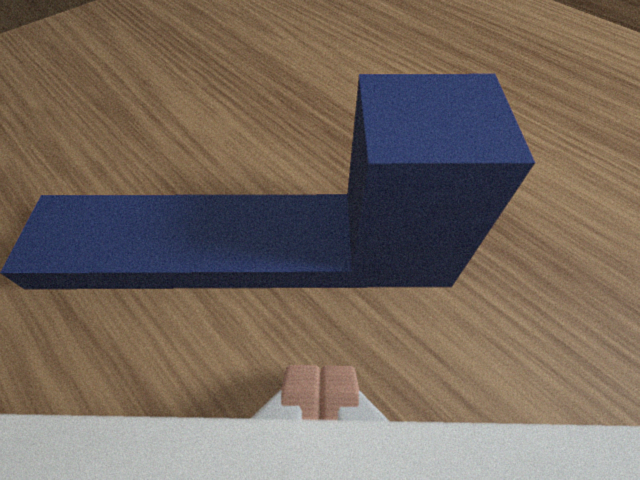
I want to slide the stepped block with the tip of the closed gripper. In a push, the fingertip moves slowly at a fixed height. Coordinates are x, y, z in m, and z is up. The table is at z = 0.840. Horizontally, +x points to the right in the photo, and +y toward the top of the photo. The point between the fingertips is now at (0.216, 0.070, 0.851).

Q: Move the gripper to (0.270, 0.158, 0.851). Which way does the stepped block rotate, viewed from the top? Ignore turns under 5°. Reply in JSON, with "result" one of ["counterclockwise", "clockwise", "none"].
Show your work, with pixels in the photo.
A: The push goes from (320, 382) to (441, 174).
In the photo, it goes mostly up.
The center of mass is at (318, 214). Projected to the push's height, it's at (318, 233).
The push's line passes right of the center of mass.
Pushing up, right of the center of mass, turns it counterclockwise.
Answer: {"result": "counterclockwise"}

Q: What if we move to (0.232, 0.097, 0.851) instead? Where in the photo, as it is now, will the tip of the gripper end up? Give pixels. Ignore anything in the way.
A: (364, 303)

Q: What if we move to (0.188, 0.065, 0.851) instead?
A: (226, 401)

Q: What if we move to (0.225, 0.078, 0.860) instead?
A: (348, 349)
